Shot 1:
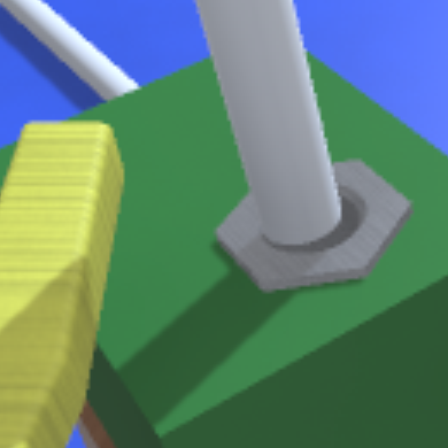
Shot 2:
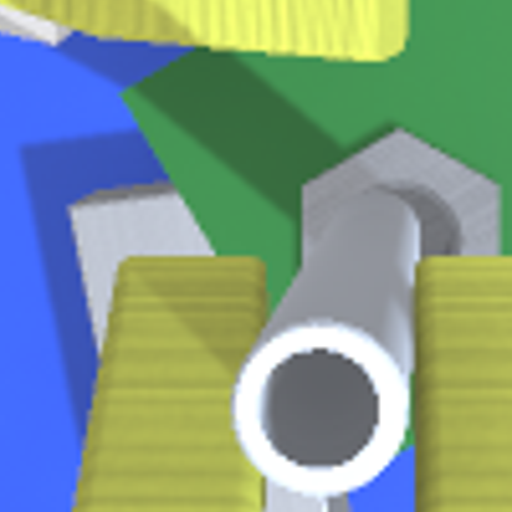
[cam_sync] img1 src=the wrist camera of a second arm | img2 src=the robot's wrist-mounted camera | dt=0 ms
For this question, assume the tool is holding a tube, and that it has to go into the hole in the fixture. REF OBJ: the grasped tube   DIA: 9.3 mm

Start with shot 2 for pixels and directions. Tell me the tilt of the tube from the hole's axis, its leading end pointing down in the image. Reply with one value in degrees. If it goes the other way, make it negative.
+0.8
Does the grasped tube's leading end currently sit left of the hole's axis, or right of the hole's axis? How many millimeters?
Left, 2.6 mm
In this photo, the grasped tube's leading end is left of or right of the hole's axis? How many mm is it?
Left, 2.6 mm
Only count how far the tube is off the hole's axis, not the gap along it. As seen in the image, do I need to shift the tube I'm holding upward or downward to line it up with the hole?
downward
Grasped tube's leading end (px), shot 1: [301, 217]
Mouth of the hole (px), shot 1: [312, 217]
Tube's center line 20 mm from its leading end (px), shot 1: [262, 69]
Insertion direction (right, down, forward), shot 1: [0.14, 0.79, 0.59]
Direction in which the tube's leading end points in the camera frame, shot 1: [0.16, 0.79, 0.59]
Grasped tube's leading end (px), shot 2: [374, 235]
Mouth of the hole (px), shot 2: [400, 242]
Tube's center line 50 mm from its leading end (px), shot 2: [354, 297]
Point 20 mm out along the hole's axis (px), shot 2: [396, 266]
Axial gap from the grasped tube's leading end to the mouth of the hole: 2.2 mm
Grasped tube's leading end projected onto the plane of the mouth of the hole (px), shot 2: [375, 233]
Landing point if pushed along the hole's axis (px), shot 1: [304, 232]
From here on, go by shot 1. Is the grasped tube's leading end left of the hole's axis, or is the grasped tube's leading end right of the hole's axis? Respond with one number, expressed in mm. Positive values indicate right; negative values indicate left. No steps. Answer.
-1.3
